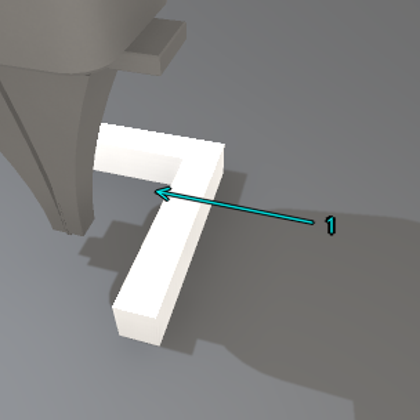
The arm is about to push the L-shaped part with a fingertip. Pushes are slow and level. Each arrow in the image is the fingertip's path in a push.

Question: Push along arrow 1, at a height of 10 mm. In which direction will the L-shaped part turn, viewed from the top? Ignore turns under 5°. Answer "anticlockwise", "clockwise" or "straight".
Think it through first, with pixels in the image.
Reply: The push goes from (312, 222) to (157, 191).
In the image, it goes mostly left.
The center of mass is at (152, 190).
The push's line passes through the center of mass.
Pushing left, through the center of mass, slides it with almost no turn.
Answer: straight
